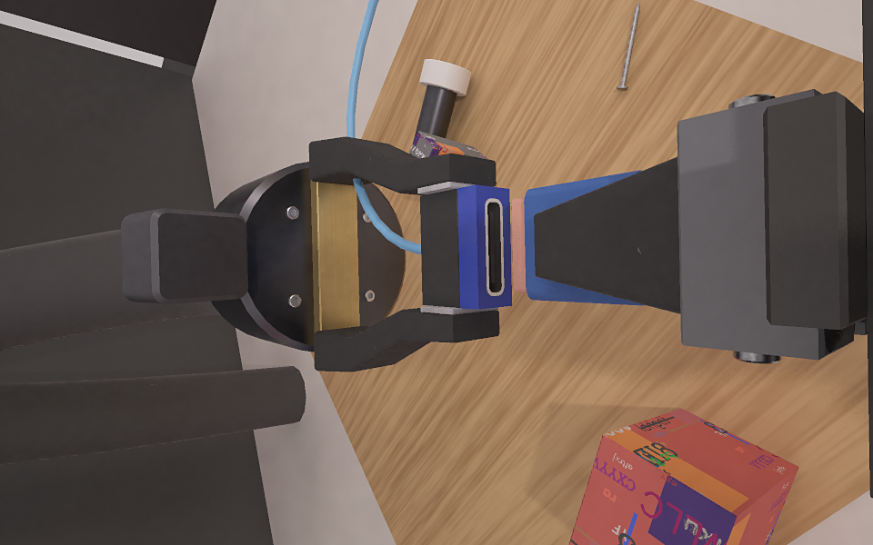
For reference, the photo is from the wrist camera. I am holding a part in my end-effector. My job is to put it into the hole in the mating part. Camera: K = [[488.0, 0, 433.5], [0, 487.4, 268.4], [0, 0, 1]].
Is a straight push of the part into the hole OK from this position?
Yes. It's lined up and straight, so slide it straight in.

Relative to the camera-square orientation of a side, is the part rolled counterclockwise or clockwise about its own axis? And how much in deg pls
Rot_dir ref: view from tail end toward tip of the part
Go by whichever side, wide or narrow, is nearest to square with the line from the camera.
clockwise, 2.6°

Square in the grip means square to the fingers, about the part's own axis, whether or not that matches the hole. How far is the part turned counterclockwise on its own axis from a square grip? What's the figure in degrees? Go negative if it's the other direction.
0.0

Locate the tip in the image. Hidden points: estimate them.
(517, 245)

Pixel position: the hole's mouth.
(494, 247)

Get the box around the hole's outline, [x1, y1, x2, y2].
[487, 202, 501, 292]

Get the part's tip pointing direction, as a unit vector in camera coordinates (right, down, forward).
[-0.64, 0.01, 0.77]

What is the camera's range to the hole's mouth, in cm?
13.2 cm

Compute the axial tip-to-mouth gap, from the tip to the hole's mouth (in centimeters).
0.81 cm

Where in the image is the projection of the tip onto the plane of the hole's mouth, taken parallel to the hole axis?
(494, 247)

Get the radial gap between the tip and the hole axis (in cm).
0.00 cm
